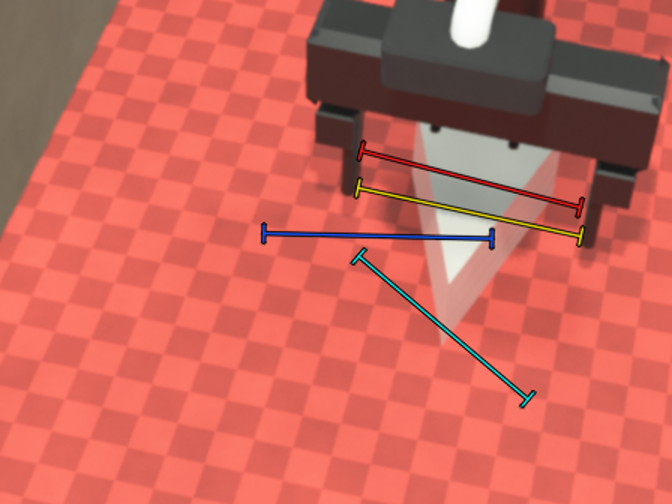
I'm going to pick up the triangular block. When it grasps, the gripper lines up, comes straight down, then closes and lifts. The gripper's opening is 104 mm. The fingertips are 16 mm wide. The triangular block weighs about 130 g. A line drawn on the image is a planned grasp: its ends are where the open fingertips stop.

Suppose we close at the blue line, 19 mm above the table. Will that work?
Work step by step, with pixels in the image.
Open fingertips: (263, 233) and (491, 238)
Way in: a finger hits the triangular block at (502, 215).
Answer: No
